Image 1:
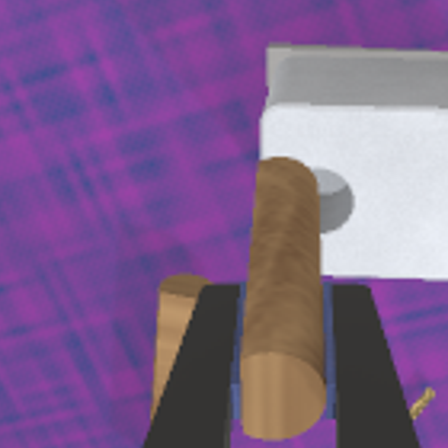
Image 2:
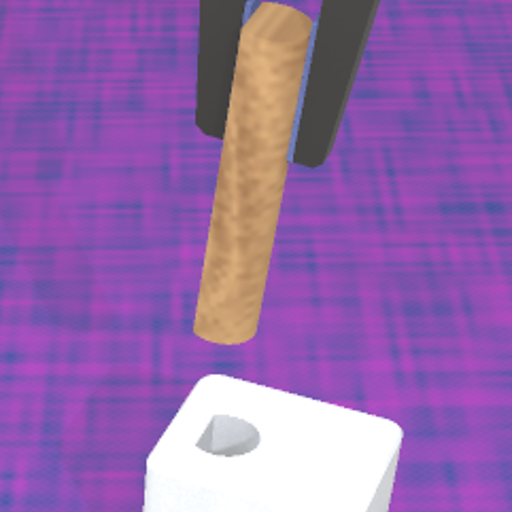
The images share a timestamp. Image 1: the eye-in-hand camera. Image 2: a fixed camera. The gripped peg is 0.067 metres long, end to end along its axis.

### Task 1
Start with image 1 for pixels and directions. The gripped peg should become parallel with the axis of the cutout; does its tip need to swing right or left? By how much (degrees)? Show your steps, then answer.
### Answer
Tip at (280, 191)
50 mm back along its center line: (274, 332)
If it were straight, that would be at (251, 326)
The difference has a component of 23.7 px right
At about 6.5 px/mm, that's 23.7 / 6.5 = 3.6 mm
Its rear end leans asin(3.6 / 50) = 4° that way, so its tip points left
Answer: 4 degrees right
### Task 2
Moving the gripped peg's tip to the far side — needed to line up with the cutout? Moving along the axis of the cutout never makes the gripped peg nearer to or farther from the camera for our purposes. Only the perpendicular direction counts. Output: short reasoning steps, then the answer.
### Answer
Image 1: tip at (280, 191), cutout at (317, 202)
Image 2: tip at (221, 323), cutout at (224, 434)
Let g be the gap along the axis, d the offset away from image 1's camera, and s the offset to the right in image 1
s ≈ -8.0 mm
In image 1 it looks -1.0 mm out along the axis: 0.42 g + 0.9 d + 0.04 s = -1.0
In image 2 it looks 23.1 mm out along the axis: 0.82 g - 0.52 d - 0.24 s = 23.1
Solving: g = 19.6 mm, d = -9.9 mm
Answer: yes
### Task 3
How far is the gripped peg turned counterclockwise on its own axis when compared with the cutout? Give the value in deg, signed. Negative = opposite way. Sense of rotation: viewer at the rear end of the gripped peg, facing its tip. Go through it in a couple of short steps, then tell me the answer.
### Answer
Across its tip, its midline runs from (249, 191) to (310, 191)
Matched to the cutout, that would run from (249, 191) to (310, 191)
So it's rolled about 0°
Answer: 0
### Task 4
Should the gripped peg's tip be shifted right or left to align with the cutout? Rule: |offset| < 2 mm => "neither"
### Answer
right
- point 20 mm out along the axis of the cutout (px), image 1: (312, 244)
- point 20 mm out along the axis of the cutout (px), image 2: (233, 354)
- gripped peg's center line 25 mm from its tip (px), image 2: (239, 219)
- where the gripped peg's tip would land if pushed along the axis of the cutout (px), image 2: (214, 399)
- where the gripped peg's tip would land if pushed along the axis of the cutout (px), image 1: (288, 153)
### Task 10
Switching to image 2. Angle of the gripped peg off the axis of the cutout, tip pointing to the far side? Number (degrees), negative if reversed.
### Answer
2
